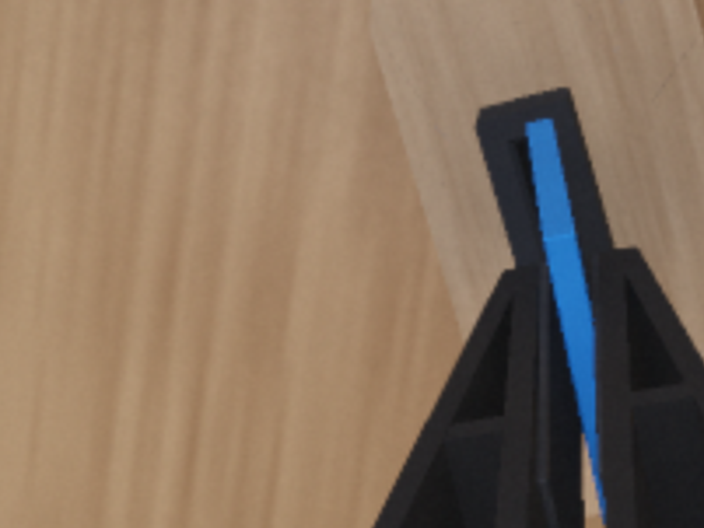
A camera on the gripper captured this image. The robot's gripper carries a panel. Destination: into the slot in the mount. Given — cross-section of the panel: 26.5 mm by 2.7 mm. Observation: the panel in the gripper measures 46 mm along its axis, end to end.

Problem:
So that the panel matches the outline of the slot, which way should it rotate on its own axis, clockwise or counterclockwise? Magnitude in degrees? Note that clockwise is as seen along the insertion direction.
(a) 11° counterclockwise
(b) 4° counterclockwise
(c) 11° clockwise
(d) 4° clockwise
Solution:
b

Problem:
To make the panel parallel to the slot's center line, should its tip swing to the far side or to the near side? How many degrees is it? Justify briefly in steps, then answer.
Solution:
Tip at [564, 242]
30 mm back along its center line: [580, 329]
If it were straight, that would be at [554, 356]
The difference has a component of 28.7 px to the near side
At about 10.32 px/mm, that's 28.7 / 10.32 = 2.8 mm
Its back end leans asin(2.8 / 30) = 5° that way, so its tip points to the far side
=> Near side, 5°

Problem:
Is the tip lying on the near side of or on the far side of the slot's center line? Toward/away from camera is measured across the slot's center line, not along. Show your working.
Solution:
Tip at [564, 242], slot at [563, 260]
Gap along the axis ≈ 2.2 mm
Pushed straight in, it lands at [564, 234]
Its miss has a component of 25.3 px to the near side
Scale that way ≈ 8.97 px/mm
Offset = 25.3 / 8.97 = 2.8 mm
=> Near side

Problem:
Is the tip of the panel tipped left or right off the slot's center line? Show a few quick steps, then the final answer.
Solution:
Tip at [564, 242]
30 mm back along its center line: [580, 329]
If it were straight, that would be at [554, 356]
The difference has a component of 23.0 px right
At about 11.04 px/mm, that's 23.0 / 11.04 = 2.1 mm
Its back end leans asin(2.1 / 30) = 4° that way, so its tip points left
=> Left
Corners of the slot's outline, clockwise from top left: [514, 145], [544, 138], [611, 372], [583, 379]
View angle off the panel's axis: 15°
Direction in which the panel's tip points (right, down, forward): [-0.04, -0.13, 0.99]
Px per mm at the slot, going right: 9.5
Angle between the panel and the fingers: 12°
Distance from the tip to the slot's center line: 2.8 mm
